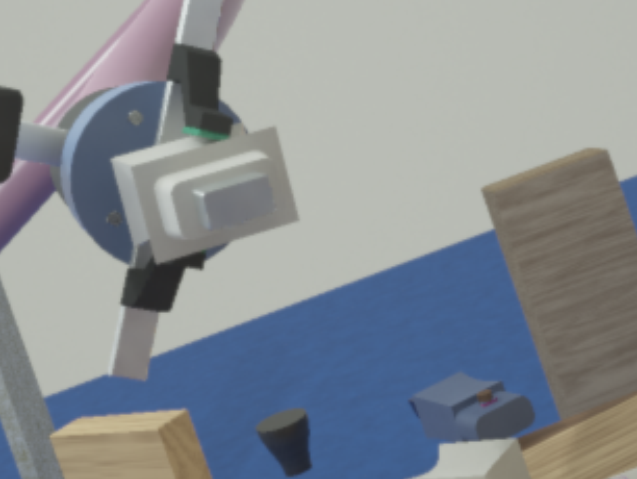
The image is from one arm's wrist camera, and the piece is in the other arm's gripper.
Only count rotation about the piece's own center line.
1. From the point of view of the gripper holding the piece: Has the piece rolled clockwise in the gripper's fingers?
Yes

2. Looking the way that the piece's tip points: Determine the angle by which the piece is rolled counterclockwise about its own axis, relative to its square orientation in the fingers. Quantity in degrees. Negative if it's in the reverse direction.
-26
